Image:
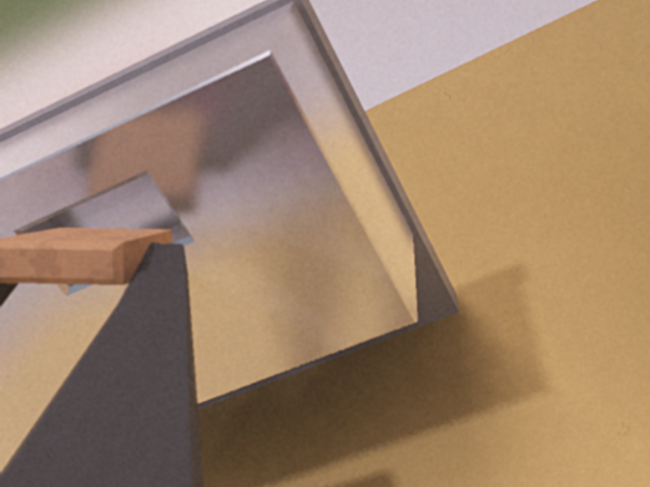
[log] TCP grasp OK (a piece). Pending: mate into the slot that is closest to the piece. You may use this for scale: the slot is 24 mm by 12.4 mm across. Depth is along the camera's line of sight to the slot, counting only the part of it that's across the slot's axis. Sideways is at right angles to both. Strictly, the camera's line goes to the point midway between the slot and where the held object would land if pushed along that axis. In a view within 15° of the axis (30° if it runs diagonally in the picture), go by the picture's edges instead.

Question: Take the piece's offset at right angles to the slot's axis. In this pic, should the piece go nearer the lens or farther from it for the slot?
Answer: Farther
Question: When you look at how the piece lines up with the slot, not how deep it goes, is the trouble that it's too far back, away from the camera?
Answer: No
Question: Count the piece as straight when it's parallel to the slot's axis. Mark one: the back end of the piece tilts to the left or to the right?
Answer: left
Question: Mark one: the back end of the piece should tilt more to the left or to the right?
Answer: right
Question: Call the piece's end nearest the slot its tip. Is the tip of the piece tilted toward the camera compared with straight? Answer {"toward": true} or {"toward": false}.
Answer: {"toward": false}
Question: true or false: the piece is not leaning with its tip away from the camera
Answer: false
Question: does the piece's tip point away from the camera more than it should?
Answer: yes
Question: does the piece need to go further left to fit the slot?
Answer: yes
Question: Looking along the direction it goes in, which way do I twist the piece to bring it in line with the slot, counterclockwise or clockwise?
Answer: Twist it 25° counterclockwise.
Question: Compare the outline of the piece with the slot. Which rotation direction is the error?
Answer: Clockwise
